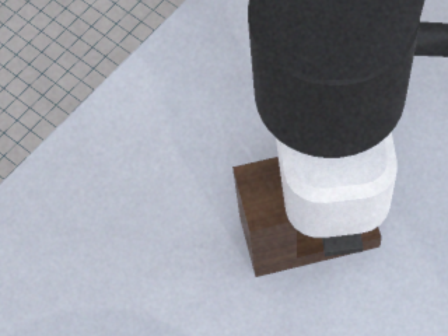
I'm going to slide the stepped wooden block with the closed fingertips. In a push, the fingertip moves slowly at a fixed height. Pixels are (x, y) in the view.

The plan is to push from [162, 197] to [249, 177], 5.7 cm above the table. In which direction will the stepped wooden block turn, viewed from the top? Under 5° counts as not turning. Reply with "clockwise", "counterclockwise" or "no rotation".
clockwise
